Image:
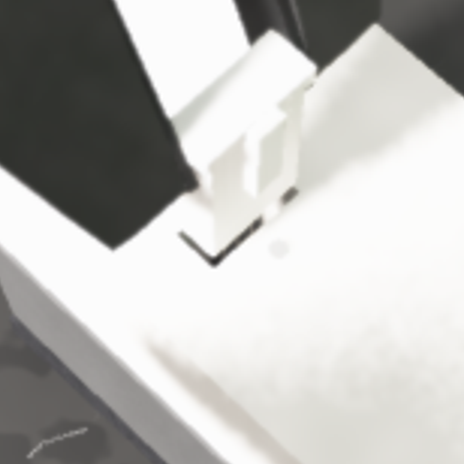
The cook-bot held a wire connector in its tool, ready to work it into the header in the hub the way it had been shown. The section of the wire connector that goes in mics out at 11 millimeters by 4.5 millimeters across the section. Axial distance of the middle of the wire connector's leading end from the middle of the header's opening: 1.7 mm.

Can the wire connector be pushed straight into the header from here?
Yes. It's lined up and straight, so guide it straight in.

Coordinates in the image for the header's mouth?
[237, 213]

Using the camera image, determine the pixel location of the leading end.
[238, 205]

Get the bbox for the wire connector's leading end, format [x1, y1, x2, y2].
[179, 153, 295, 258]

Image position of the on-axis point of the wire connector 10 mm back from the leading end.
[238, 153]

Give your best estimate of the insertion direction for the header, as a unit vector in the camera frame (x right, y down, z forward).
[-0.06, 0.30, 0.95]

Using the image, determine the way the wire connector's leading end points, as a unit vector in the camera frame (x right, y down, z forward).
[-0.06, 0.30, 0.95]

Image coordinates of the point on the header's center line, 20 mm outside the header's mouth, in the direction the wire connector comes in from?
[239, 103]

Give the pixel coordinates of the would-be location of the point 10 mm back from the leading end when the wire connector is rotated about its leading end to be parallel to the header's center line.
[238, 153]

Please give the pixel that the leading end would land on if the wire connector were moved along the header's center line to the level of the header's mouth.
[237, 213]

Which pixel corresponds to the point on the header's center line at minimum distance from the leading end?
[238, 205]
